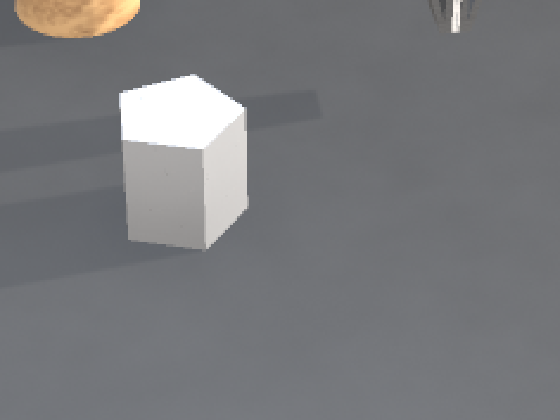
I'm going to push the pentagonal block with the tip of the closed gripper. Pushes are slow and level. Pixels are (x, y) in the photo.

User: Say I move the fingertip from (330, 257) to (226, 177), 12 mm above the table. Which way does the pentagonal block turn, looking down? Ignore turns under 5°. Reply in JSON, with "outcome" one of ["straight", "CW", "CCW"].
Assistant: {"outcome": "CCW"}

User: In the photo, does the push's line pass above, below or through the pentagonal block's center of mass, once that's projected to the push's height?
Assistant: Above it

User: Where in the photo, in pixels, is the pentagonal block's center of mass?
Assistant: (178, 163)

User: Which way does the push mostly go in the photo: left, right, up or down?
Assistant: left
